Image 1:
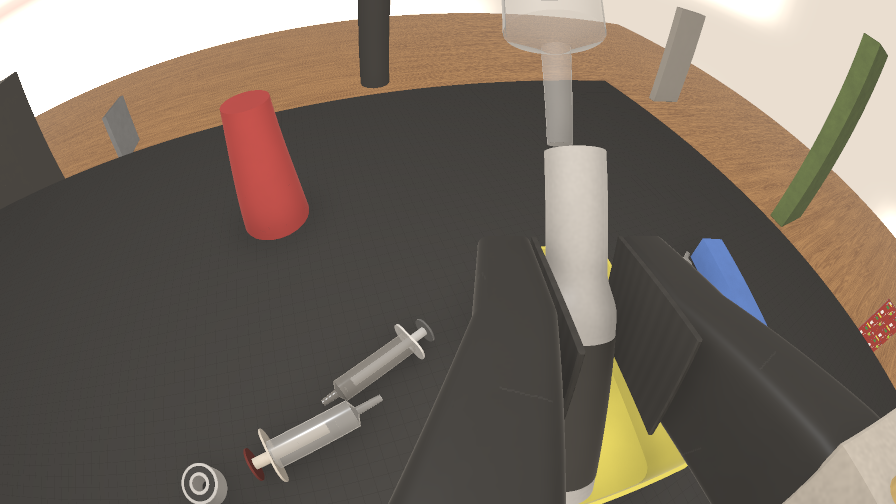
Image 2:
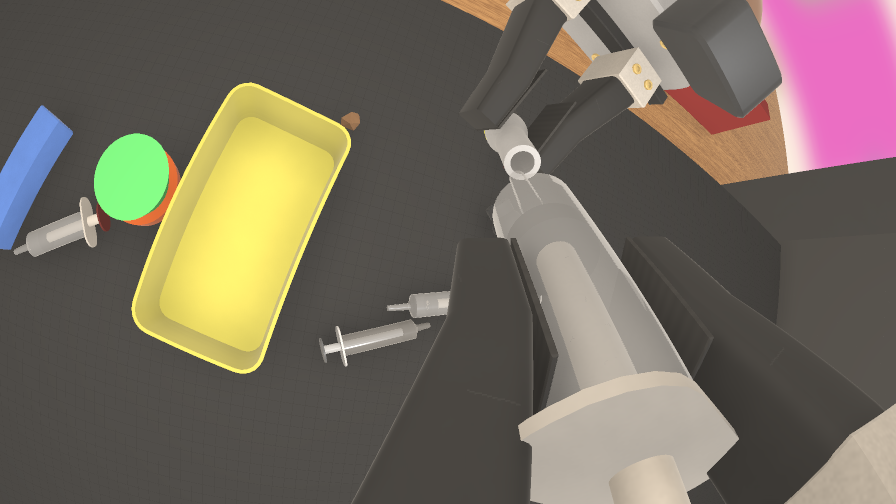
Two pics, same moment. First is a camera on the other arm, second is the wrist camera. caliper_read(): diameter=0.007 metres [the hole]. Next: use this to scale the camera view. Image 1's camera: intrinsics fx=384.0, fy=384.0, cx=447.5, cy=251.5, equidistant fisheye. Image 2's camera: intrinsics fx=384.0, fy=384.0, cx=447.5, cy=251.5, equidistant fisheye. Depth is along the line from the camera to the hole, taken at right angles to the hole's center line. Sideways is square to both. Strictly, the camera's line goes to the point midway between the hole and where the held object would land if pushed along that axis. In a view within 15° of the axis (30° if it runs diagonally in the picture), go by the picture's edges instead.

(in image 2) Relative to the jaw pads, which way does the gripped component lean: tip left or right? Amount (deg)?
0 degrees

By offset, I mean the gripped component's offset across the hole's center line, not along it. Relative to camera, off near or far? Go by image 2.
Far

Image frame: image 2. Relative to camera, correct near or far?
Near

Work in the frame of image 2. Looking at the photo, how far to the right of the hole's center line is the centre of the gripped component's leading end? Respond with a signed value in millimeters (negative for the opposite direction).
-3

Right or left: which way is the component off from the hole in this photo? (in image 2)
It's off to the left.

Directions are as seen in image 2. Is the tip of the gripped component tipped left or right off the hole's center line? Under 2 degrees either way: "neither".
neither
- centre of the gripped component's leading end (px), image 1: [559, 144]
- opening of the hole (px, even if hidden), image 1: [575, 151]
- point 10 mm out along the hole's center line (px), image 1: [571, 95]
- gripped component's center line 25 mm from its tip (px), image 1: [553, 20]
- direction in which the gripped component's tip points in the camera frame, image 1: [-0.01, 0.99, 0.10]
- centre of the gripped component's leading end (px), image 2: [517, 178]
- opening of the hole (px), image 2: [522, 162]
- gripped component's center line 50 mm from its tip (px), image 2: [569, 288]
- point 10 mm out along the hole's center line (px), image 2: [530, 176]
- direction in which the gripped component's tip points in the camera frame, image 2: [-0.03, -0.54, 0.84]
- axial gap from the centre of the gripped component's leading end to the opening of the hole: 2 mm
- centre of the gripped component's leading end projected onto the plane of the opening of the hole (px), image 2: [516, 175]
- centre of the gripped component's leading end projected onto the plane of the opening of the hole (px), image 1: [560, 155]
